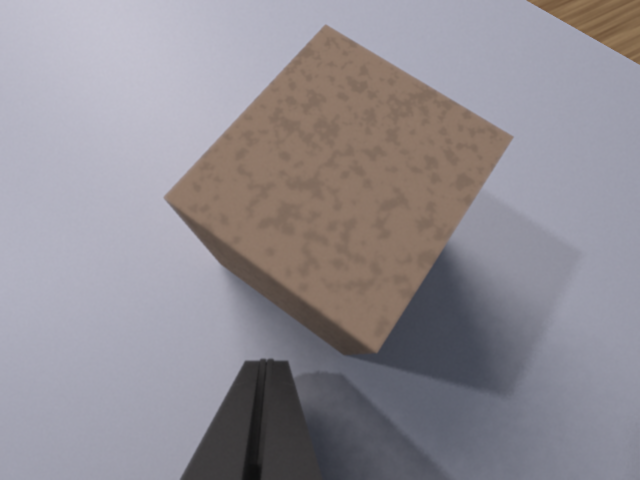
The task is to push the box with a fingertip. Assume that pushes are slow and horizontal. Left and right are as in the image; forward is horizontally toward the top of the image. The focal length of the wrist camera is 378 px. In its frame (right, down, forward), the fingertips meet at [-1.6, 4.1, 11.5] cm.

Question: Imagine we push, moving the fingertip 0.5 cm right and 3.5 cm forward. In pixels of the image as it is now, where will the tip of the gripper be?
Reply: [287, 263]

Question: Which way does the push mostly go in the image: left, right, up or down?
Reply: up

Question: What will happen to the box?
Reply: It slides, and turns clockwise by about 10° (seen from above).

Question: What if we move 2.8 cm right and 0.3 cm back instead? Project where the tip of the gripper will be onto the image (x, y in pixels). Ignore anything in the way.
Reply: [358, 382]
